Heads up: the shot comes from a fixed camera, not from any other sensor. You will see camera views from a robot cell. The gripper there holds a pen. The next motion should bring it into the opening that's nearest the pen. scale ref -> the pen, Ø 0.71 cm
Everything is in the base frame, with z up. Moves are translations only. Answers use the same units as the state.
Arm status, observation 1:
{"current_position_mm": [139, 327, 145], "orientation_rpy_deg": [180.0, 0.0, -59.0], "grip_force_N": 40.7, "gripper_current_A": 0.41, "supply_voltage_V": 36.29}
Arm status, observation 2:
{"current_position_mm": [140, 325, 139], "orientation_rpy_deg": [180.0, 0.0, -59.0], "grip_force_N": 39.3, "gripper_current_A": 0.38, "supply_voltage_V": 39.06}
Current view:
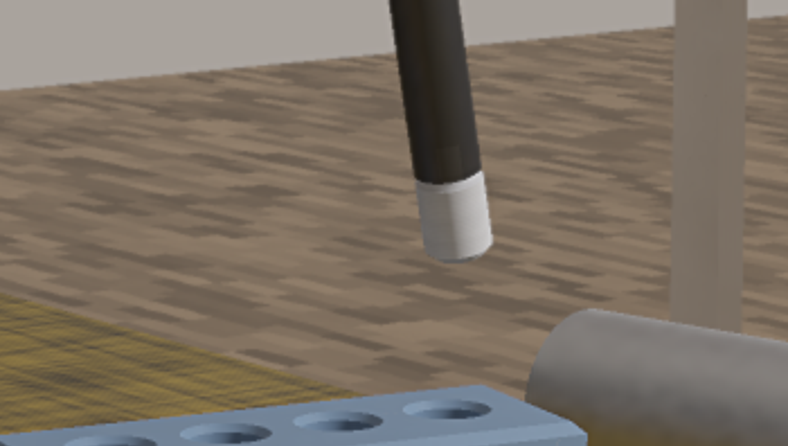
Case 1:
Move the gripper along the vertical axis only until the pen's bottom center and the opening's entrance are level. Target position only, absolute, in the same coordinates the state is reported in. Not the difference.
[140, 325, 123]
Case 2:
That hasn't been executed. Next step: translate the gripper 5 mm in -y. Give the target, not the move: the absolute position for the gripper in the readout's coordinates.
[140, 320, 139]
